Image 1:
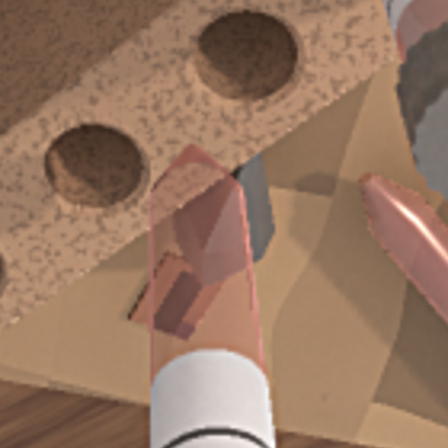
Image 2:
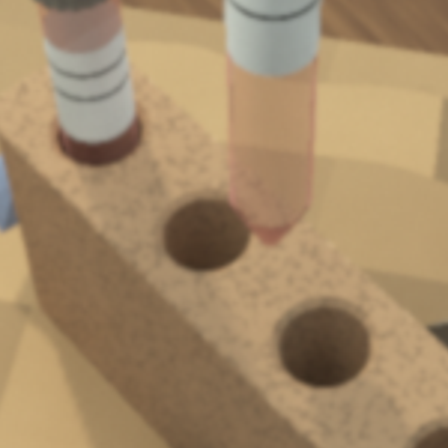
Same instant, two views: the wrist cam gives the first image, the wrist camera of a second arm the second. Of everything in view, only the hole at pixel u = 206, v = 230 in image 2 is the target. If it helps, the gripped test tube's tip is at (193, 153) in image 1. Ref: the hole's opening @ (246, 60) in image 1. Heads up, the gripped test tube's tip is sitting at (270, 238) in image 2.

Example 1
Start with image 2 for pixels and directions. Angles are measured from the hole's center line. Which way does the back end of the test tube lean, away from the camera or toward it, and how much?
Away from the camera, 2 degrees.
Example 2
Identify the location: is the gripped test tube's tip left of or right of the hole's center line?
Right
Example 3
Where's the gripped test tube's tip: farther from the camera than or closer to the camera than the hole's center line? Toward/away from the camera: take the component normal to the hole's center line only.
Closer
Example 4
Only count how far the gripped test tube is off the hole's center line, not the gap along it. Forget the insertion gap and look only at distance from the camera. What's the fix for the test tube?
Move it away from the camera.
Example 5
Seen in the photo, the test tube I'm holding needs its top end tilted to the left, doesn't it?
Yes
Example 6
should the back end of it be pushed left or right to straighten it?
left
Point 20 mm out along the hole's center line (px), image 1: (250, 123)
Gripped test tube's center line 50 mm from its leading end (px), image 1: (207, 371)
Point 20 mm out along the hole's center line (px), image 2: (201, 169)
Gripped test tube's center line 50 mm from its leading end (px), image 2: (272, 59)
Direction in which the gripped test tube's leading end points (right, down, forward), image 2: [-0.09, 0.71, 0.70]
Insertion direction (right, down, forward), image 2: [-0.07, 0.68, 0.73]
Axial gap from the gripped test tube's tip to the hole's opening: 9.2 mm
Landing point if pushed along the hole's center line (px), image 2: (271, 265)
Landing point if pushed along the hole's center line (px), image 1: (193, 124)
